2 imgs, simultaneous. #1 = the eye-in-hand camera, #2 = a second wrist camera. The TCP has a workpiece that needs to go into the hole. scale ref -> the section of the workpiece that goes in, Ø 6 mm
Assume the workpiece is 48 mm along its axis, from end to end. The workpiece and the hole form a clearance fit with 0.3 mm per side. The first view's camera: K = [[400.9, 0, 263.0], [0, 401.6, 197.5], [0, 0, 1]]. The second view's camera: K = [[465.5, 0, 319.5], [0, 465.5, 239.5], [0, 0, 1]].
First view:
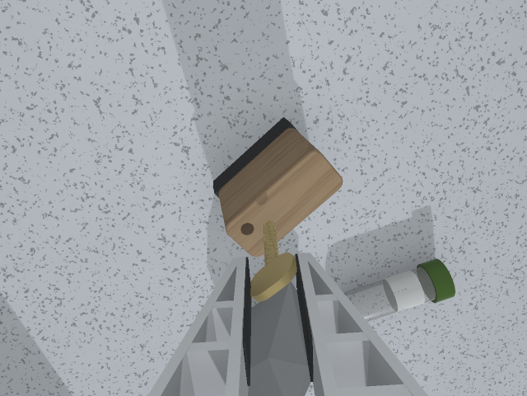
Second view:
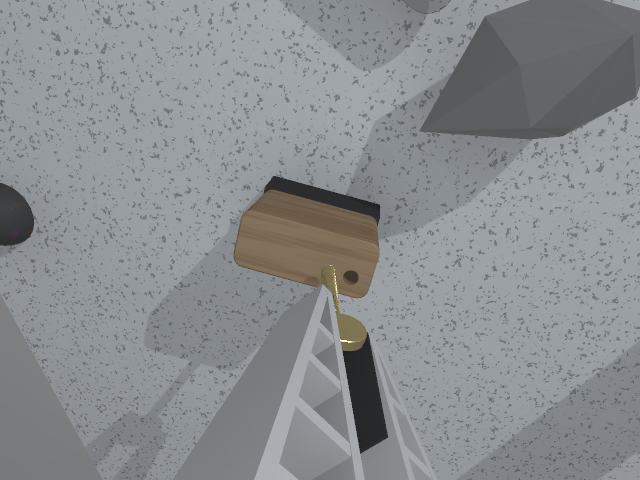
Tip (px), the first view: (269, 226)
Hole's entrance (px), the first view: (247, 229)
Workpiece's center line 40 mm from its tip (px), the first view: (273, 276)
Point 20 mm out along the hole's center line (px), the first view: (253, 249)
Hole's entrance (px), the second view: (350, 277)
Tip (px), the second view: (328, 270)
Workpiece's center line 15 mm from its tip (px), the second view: (329, 289)
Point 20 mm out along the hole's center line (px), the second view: (349, 297)
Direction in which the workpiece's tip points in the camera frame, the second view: [-0.02, -0.41, 0.91]
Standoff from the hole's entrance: 7.0 mm
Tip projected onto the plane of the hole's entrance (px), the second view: (329, 264)
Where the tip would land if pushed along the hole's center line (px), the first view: (266, 219)
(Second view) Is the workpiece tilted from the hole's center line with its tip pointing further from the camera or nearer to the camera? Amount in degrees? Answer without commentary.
Nearer, 6 degrees
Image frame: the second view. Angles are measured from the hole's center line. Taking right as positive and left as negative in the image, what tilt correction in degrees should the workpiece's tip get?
7°
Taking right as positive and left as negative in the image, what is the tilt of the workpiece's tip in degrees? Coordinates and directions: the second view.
-7°
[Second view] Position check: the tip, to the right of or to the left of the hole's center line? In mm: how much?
Left, 9.4 mm
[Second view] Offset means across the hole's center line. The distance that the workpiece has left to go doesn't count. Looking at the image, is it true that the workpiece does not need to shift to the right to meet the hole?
No
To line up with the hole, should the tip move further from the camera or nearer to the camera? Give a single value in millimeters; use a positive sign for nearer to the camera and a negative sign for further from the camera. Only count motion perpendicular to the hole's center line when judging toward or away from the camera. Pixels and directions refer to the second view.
-4.4
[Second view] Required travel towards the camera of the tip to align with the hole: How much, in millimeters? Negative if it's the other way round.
-4.4
